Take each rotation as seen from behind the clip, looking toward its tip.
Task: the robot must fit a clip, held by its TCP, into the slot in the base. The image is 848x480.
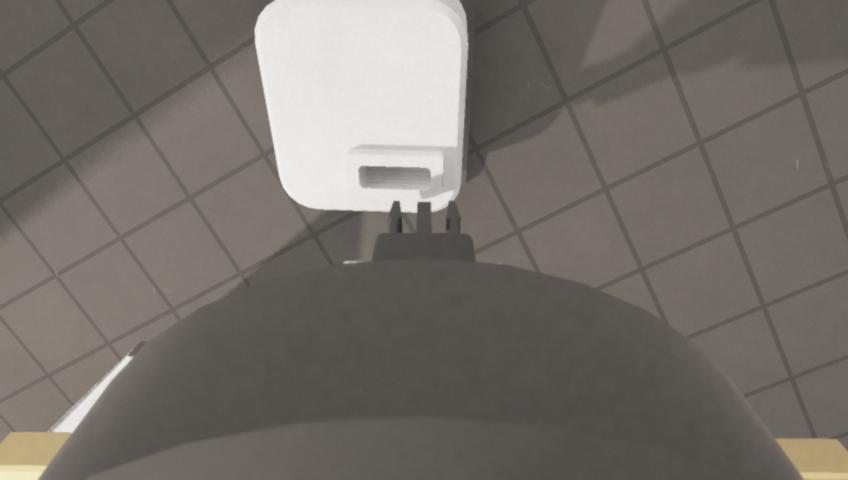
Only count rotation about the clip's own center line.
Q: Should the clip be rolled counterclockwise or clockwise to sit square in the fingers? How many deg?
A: 0 deg
